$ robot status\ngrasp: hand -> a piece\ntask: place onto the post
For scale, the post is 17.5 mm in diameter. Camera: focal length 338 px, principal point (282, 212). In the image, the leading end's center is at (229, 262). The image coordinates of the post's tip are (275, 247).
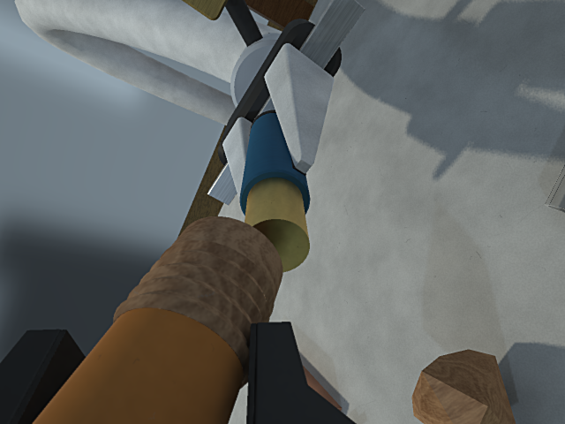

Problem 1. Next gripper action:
Swing the piece's tail end 14.5° right, pivoting on its leading end. Shift the piece 11 mm right and 2 mm to the near side. Then push it straight on.
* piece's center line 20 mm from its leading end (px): (194, 326)
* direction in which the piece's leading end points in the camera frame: [0.22, -0.51, 0.83]
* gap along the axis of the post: 4 mm
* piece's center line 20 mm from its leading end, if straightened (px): (219, 328)
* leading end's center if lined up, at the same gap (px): (275, 257)
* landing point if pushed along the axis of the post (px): (231, 252)
